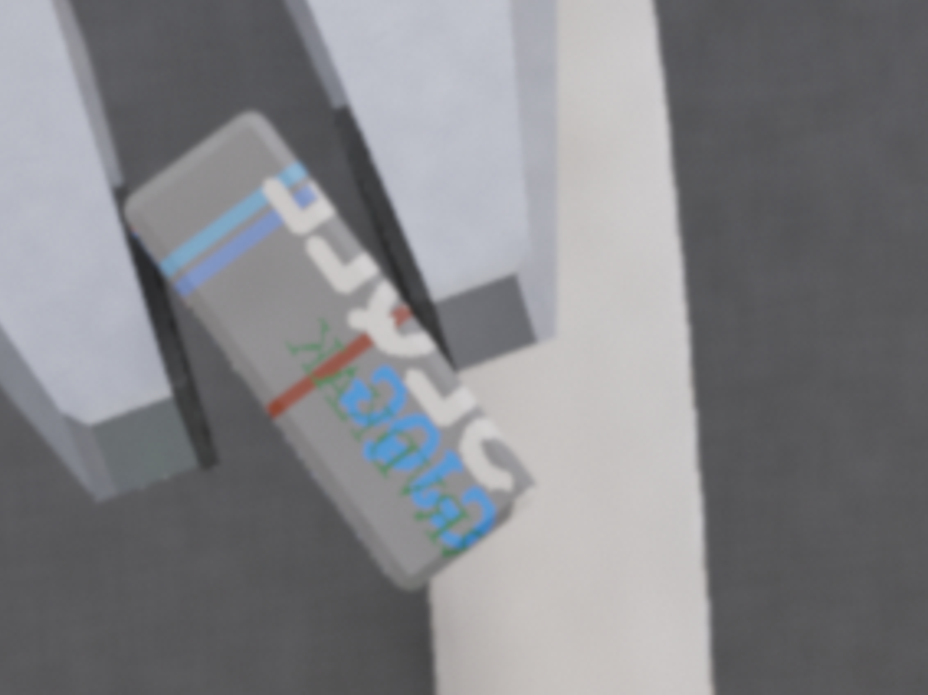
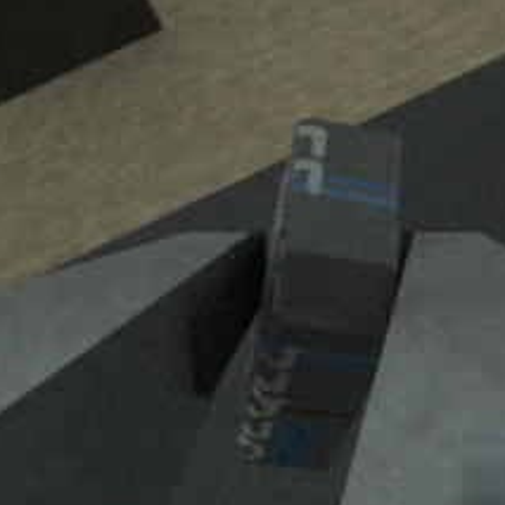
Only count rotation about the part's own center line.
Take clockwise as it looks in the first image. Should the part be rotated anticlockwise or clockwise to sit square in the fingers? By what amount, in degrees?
17° clockwise
